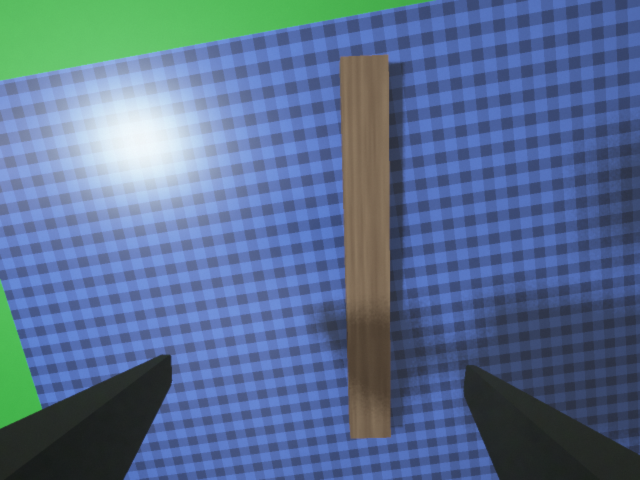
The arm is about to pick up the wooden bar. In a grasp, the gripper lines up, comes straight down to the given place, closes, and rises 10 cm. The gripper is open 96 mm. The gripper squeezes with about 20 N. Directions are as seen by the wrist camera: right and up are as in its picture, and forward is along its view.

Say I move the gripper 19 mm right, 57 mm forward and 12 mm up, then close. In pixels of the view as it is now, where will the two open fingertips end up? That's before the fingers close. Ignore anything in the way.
(256, 305) and (463, 313)

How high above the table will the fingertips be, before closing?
24 mm

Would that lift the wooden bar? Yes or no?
No

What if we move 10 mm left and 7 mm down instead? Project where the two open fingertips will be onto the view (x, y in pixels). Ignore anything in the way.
(142, 389) and (435, 400)

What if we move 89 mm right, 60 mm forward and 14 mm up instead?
(405, 299) and (608, 306)

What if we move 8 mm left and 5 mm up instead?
(146, 353) and (438, 363)

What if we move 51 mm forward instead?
(212, 334) and (425, 342)

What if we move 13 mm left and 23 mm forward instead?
(158, 350) and (409, 358)

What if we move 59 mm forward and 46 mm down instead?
(216, 427) and (420, 434)
